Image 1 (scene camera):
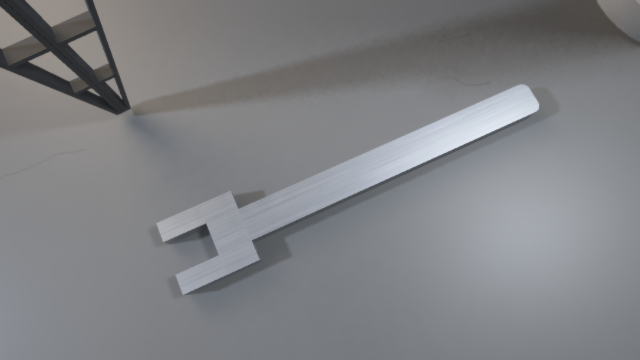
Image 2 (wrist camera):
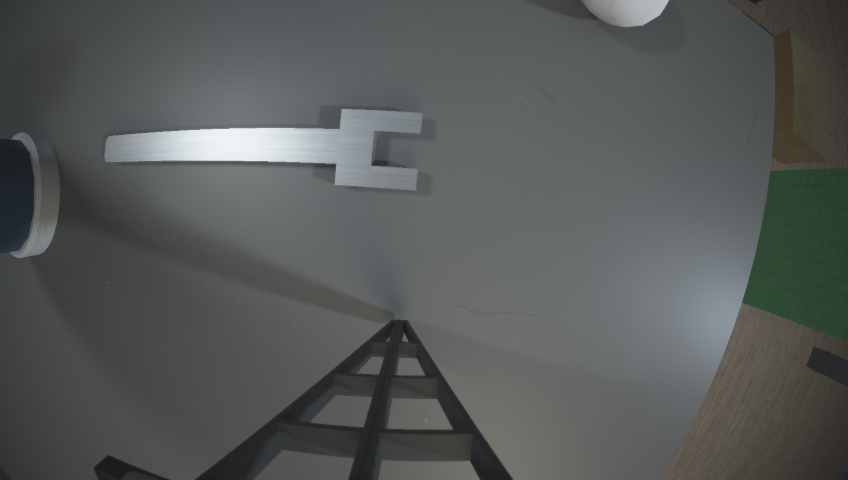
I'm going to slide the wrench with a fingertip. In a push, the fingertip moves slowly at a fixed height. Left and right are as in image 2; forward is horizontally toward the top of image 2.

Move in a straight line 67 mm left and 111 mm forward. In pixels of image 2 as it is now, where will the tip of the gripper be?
(258, 85)

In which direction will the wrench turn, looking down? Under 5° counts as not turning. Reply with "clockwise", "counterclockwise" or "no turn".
counterclockwise
